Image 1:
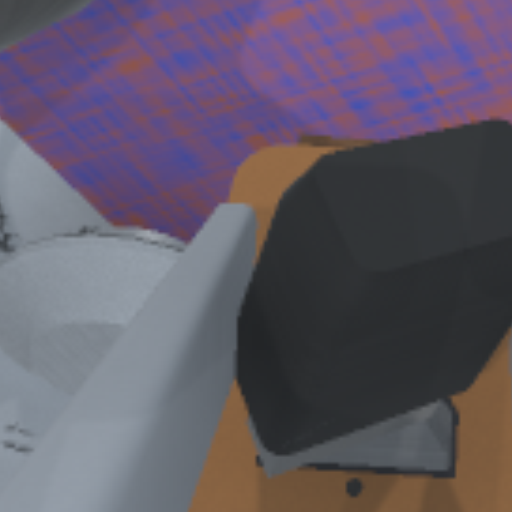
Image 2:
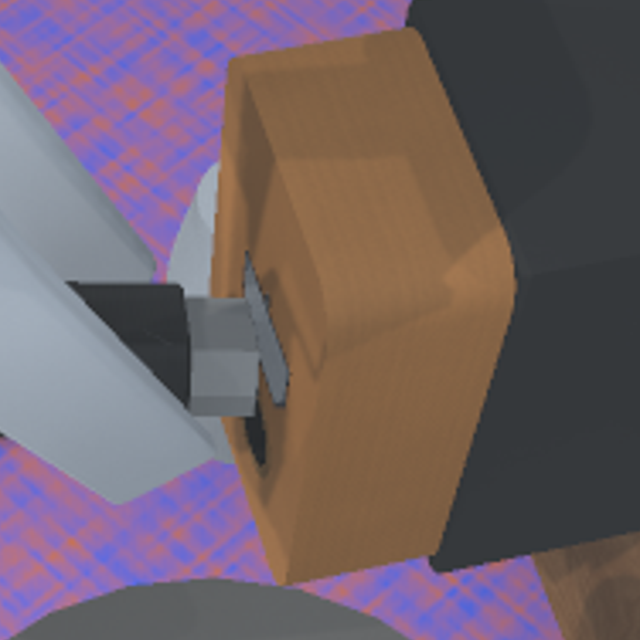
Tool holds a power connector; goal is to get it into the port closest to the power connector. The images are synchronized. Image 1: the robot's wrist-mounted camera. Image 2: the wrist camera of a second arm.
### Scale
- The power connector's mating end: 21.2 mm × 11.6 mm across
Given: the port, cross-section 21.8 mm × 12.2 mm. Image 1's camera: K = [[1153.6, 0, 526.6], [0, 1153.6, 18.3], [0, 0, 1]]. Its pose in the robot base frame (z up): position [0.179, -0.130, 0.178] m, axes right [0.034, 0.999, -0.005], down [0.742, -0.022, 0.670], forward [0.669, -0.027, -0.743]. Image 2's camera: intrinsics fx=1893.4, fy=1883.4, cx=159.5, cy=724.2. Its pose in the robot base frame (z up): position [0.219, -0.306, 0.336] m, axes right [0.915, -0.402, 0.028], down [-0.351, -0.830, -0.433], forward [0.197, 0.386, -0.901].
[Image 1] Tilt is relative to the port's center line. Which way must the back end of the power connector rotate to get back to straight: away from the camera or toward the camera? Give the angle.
Away from the camera, 2°
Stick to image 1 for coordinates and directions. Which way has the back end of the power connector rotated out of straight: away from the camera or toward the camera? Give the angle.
Toward the camera, 2°
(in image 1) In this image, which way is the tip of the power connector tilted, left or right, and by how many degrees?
Left, 13 degrees
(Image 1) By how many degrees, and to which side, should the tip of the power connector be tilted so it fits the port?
13° to the right
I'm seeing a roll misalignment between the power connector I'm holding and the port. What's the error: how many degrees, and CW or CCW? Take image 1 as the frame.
31° CCW
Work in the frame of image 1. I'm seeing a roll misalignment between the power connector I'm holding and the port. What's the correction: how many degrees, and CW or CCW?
31° CW
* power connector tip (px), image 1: (333,404)
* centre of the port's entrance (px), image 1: (362,417)
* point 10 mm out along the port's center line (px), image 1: (365,374)
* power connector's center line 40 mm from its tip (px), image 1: (431,212)
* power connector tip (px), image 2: (251,360)
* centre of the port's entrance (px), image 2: (264,338)
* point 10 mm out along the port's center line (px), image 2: (200,350)
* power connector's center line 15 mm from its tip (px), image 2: (151,359)
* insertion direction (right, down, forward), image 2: [0.97, -0.21, 0.13]
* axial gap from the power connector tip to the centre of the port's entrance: 3.0 mm
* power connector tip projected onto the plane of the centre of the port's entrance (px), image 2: (271,356)
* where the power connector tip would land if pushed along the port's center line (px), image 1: (332,416)
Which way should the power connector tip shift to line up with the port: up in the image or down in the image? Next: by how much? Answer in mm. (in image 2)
up, 2.9 mm
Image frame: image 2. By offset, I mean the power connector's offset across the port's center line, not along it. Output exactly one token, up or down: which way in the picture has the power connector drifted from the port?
down
